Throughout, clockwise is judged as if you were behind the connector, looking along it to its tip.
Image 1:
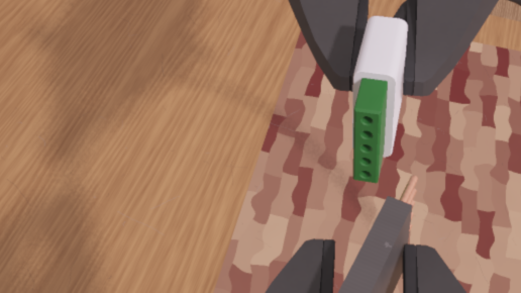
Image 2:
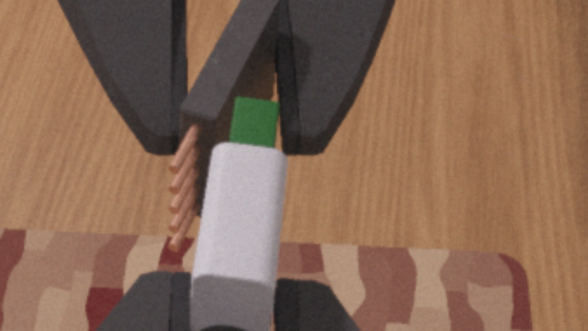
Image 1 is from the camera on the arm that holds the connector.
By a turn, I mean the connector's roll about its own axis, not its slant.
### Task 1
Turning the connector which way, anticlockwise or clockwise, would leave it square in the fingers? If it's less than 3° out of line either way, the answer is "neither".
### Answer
neither
